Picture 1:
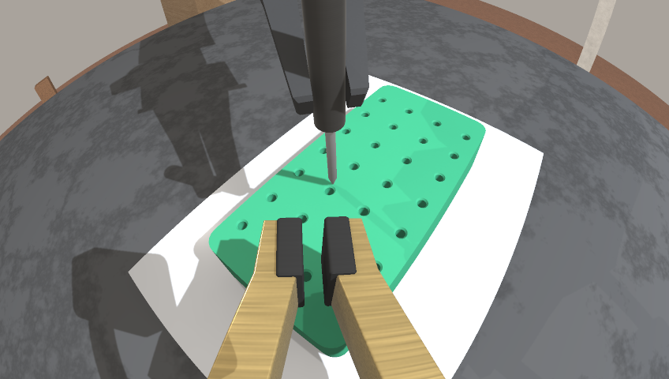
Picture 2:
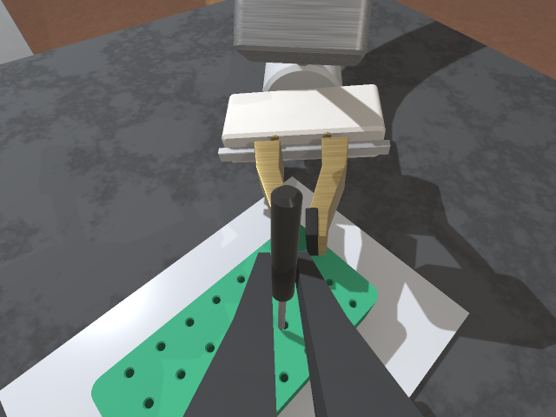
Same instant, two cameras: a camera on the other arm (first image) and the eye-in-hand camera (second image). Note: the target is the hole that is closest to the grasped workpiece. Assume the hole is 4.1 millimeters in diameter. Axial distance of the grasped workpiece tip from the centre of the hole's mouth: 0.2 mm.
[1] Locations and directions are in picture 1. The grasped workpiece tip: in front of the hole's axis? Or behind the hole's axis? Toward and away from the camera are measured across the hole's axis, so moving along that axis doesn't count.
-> Behind
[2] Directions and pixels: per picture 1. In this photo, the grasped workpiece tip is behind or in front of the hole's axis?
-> Behind
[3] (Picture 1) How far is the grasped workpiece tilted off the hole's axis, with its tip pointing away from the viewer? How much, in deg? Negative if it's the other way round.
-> +8
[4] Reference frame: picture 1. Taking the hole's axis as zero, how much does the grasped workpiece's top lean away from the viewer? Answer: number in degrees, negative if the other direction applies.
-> -8
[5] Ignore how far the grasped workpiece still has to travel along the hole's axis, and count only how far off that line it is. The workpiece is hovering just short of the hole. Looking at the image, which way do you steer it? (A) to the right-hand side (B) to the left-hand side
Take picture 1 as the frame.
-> B
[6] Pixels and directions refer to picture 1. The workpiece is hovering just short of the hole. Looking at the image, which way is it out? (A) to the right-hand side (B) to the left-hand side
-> A
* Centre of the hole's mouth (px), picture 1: [329, 190]
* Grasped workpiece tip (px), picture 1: [332, 183]
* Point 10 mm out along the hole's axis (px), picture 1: [327, 175]
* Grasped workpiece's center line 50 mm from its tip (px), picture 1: [328, 99]
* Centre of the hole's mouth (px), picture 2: [284, 324]
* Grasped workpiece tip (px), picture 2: [281, 330]
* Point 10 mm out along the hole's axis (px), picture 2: [285, 318]
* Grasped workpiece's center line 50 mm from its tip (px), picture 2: [283, 279]
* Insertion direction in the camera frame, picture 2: [-0.01, 0.59, 0.80]
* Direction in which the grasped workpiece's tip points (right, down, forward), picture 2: [-0.01, 0.70, 0.71]
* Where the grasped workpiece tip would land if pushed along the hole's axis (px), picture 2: [281, 330]
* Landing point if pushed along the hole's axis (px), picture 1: [332, 184]
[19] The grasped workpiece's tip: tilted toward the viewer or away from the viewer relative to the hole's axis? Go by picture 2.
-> Toward
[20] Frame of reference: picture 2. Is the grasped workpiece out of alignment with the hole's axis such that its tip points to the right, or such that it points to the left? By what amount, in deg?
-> Right, 1 degree
